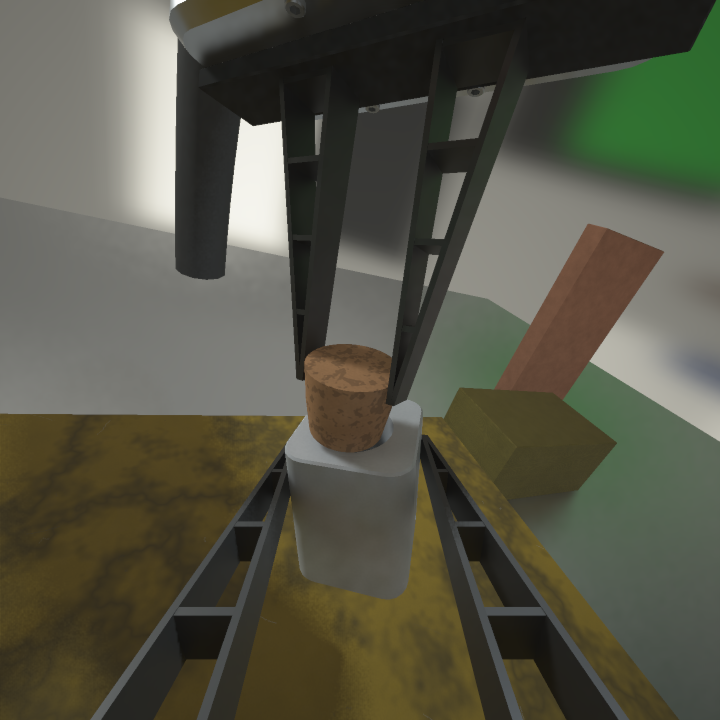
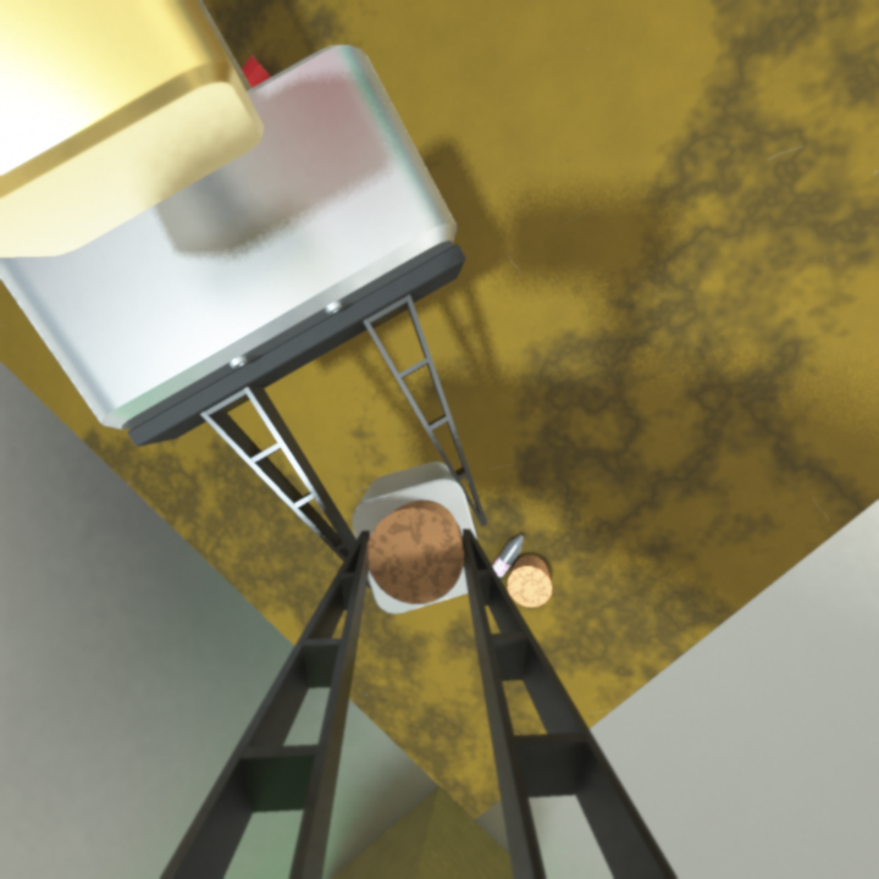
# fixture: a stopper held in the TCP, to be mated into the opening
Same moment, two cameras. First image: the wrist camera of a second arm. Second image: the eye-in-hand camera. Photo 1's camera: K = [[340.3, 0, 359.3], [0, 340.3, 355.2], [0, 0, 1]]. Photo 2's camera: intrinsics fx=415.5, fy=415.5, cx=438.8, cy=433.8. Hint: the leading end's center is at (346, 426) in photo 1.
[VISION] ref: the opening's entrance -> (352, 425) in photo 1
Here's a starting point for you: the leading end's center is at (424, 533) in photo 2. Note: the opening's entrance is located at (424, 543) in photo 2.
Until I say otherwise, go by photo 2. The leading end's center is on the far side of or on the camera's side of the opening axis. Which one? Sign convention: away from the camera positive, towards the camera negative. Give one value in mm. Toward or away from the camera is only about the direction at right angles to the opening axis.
-4.1

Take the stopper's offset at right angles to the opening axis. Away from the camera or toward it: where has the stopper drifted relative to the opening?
Toward it

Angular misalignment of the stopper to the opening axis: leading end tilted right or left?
Right
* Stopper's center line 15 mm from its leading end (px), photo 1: (350, 387)
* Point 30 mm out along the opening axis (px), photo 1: (350, 342)
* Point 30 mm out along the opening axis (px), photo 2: (426, 576)
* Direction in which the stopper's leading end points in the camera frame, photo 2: [0.09, -0.05, 0.99]
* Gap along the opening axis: 2.2 mm
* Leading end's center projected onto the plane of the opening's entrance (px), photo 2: (424, 531)
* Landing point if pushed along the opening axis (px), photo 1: (346, 432)
